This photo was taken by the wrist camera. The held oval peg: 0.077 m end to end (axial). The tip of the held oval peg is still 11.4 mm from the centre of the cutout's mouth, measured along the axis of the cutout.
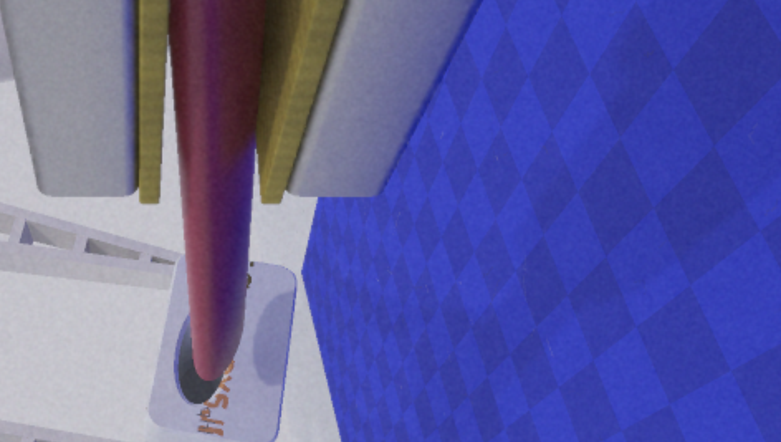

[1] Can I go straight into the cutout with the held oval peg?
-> No. Swing the held oval peg's back end 7° right, pivoting on its tip. Twist it 4° counterclockwise, as seen from its back end. Shift the held oval peg 1.8 mm left and 0.5 mm farther from the camera. Then push it straight in.
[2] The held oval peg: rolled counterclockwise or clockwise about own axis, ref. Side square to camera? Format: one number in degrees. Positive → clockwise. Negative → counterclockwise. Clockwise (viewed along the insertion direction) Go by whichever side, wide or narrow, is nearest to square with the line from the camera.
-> 12
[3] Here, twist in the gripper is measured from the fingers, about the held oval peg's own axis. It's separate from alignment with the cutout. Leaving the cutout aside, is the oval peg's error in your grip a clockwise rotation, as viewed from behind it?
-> Yes
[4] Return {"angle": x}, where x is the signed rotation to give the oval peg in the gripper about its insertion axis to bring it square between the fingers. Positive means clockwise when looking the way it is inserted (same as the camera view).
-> {"angle": -15}
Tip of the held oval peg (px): (219, 330)
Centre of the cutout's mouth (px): (204, 351)
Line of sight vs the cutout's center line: 26°
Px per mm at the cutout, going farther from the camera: 4.5
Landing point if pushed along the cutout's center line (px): (212, 355)
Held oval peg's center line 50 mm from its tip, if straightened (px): (266, 138)
